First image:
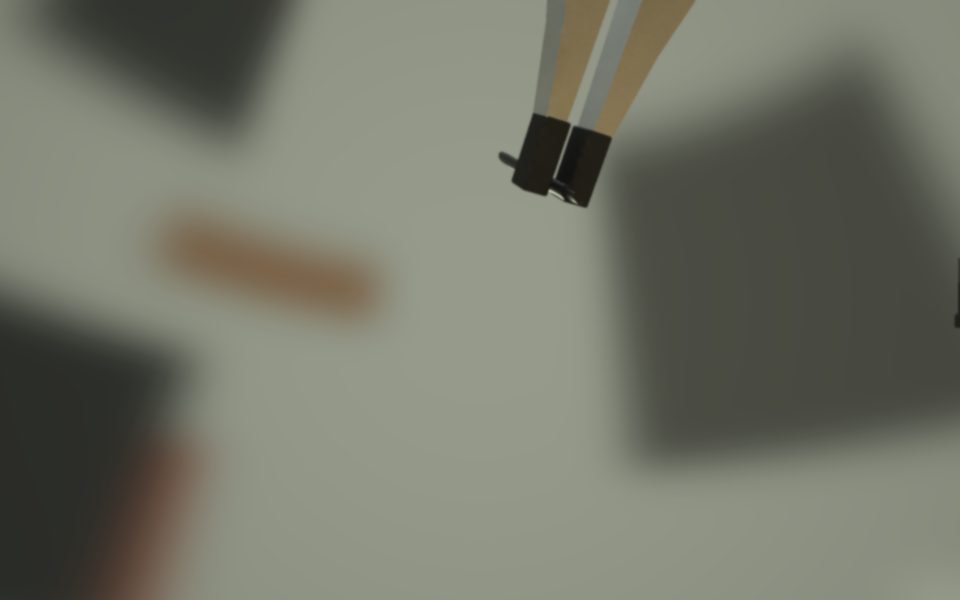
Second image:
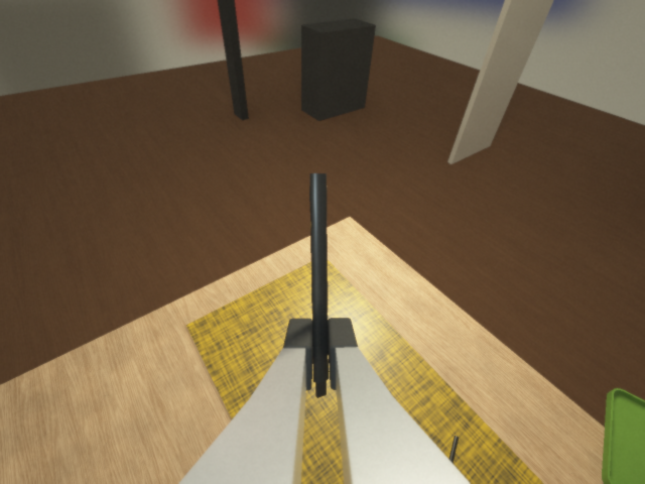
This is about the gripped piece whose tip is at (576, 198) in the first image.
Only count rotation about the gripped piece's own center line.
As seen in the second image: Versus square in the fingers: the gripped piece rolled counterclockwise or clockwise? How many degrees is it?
30° counterclockwise
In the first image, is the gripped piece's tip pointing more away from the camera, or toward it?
toward
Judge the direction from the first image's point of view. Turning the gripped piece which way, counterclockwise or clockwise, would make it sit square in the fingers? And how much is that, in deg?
30° counterclockwise
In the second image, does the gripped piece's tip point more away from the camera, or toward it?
away
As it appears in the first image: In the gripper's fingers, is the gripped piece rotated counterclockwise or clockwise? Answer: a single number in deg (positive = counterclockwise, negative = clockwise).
-30
